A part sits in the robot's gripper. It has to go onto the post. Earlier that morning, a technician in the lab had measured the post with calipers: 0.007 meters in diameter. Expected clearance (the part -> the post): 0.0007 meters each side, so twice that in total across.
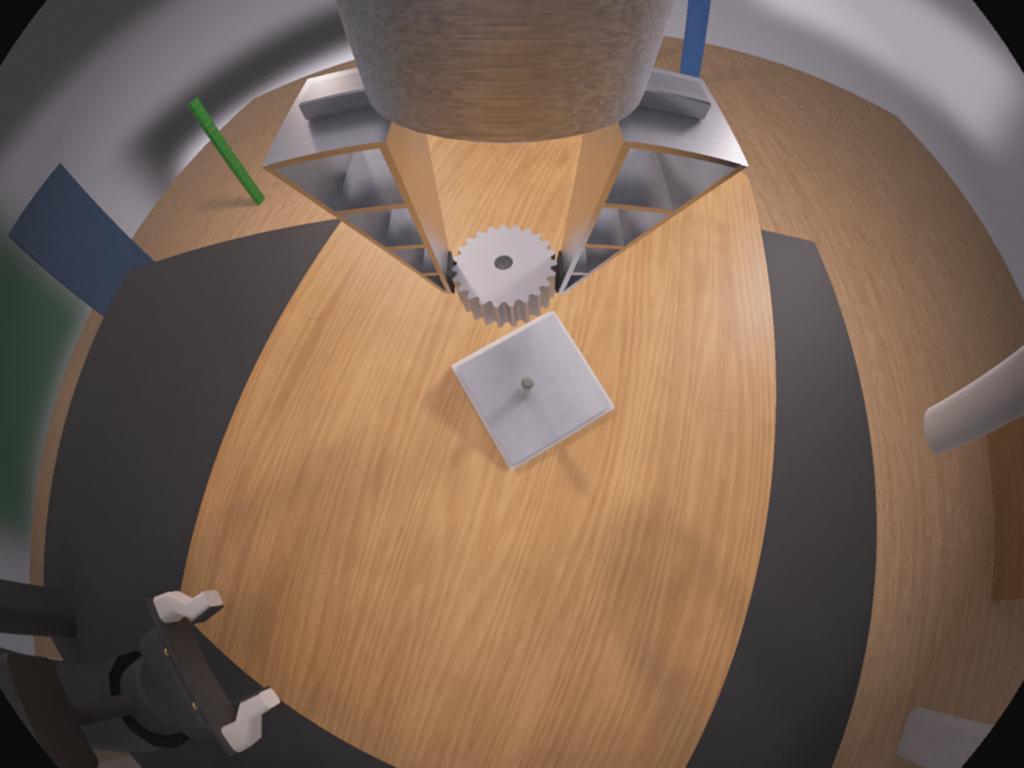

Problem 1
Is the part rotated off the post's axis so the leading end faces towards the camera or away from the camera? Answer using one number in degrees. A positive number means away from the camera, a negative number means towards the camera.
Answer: -8
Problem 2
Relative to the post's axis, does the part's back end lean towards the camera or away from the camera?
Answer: Away
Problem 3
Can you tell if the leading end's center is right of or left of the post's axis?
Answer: Left
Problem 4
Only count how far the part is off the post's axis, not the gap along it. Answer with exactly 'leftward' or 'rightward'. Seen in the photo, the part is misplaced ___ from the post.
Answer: leftward
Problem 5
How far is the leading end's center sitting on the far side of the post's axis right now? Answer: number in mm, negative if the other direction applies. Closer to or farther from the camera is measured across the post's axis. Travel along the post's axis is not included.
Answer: +39.8
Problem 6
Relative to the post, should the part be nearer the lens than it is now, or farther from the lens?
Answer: Nearer
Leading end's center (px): [506, 284]
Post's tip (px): [527, 382]
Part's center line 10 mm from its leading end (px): [504, 272]
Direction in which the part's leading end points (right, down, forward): [0.07, 0.36, 0.93]
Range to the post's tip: 19.4 cm
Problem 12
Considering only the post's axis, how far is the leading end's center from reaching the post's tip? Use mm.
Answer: Unclear when looking along the axis: probably 18 to 38 mm. A side view would help.
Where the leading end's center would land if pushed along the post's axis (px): [507, 309]
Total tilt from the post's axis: 10°
